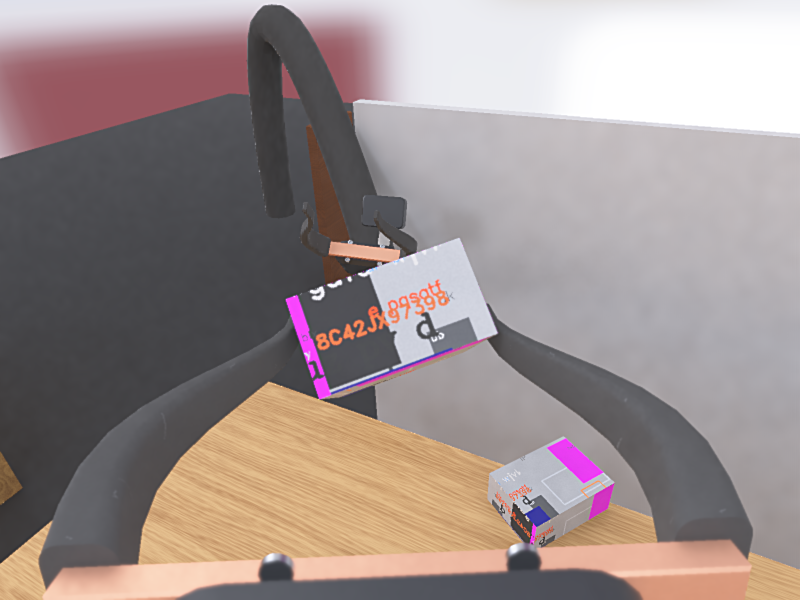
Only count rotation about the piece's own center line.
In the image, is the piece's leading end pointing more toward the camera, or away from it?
away
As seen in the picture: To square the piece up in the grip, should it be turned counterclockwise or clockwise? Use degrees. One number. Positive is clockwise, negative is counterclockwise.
18
